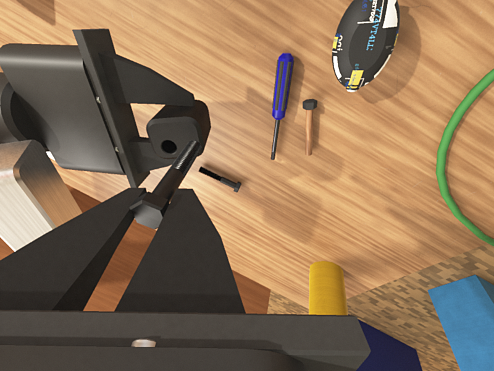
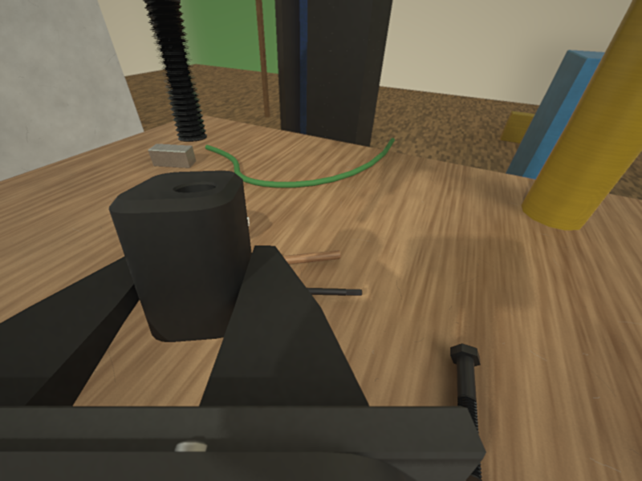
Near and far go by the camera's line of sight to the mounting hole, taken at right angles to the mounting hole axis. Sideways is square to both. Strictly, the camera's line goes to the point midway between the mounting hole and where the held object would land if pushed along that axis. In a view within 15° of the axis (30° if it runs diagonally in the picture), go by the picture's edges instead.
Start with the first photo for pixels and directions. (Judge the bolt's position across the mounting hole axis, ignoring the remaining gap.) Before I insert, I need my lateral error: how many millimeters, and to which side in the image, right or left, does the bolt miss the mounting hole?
12.3 mm, right

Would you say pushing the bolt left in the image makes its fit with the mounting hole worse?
No

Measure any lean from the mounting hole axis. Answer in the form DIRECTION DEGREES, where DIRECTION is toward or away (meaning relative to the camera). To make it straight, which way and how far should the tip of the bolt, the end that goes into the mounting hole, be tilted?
away 4

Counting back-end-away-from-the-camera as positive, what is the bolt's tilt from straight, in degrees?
4 degrees

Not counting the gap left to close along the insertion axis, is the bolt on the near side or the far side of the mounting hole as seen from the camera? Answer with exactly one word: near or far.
near

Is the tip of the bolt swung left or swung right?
It's swung right.
